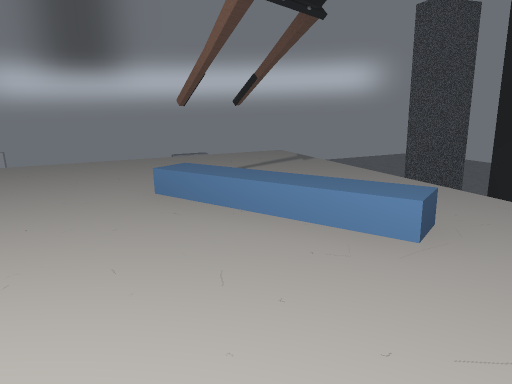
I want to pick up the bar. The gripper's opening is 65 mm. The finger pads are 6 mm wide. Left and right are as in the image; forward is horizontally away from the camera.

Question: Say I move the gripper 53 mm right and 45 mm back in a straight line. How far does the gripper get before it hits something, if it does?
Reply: All the way
